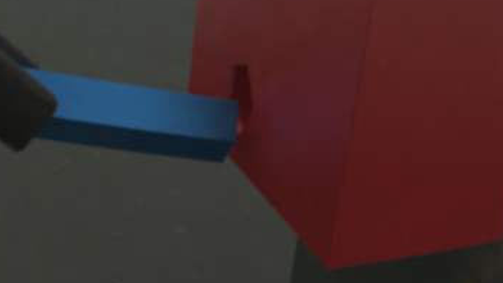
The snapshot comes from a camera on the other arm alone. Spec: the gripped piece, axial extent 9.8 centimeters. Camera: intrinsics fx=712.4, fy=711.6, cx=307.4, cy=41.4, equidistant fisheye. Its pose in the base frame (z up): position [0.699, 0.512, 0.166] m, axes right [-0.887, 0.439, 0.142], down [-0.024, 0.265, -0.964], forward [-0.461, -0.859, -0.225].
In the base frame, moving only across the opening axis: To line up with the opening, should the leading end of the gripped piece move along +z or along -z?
+z
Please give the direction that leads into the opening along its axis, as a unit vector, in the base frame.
[-1.00, 0.00, 0.00]
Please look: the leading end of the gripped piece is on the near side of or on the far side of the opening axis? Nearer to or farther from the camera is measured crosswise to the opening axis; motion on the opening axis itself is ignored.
Near side
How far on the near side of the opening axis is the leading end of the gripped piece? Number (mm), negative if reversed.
3
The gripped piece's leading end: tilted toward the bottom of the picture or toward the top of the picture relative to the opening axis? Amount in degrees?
9 deg down
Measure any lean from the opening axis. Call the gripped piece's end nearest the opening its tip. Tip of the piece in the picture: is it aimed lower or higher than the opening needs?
lower
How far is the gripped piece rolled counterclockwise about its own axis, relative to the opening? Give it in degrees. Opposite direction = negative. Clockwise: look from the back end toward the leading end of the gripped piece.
0
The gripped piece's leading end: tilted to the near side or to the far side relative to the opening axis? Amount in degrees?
3 deg to the near side
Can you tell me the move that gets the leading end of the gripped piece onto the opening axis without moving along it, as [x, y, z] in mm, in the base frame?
[0.0, -5.8, 7.2]
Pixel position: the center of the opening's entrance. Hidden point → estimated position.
[239, 95]
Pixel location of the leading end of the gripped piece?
[228, 128]
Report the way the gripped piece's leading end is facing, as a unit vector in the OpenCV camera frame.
[0.90, 0.17, 0.39]
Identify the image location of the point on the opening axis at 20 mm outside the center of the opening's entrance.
[168, 96]
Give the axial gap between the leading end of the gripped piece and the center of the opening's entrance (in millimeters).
4
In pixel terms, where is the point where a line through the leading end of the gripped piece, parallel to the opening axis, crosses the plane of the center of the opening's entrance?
[243, 128]
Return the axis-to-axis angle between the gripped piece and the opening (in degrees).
9
